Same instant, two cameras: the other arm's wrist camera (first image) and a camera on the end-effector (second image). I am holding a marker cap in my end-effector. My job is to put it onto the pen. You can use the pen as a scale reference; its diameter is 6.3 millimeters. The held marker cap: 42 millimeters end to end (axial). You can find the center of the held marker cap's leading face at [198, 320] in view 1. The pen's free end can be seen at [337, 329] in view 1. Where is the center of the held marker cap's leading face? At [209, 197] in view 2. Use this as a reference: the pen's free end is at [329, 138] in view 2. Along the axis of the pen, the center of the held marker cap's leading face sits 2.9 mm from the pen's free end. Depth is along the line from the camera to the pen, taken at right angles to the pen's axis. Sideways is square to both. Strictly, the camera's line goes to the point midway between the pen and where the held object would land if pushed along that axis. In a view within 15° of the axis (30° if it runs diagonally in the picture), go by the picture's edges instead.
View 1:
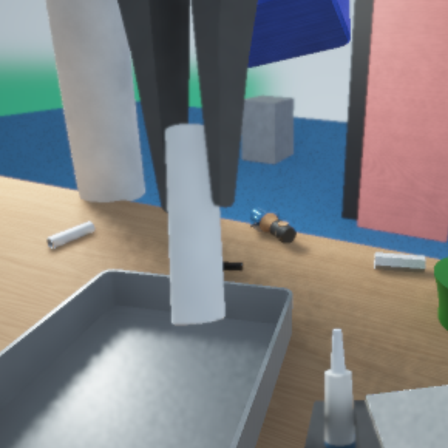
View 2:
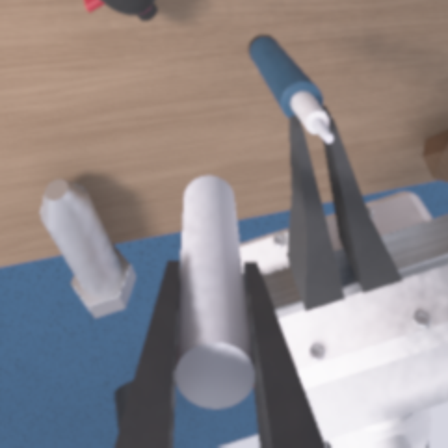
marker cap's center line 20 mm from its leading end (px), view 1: [195, 227]
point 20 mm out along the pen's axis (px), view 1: [334, 238]
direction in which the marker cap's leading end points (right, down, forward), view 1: [0.09, 0.99, -0.14]
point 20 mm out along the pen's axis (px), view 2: [363, 186]
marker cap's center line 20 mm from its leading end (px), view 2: [211, 262]
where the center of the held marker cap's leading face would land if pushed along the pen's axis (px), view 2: [208, 190]
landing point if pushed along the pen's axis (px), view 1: [198, 334]

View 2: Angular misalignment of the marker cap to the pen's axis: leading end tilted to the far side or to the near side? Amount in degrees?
near side, 1°

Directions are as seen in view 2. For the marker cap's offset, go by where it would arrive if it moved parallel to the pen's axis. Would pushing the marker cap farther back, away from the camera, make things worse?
Yes

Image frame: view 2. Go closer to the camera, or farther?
Closer.

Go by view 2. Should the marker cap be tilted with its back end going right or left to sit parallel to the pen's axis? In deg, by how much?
right, 4°

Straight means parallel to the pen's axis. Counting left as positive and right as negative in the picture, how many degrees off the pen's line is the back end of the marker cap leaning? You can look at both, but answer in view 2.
4°
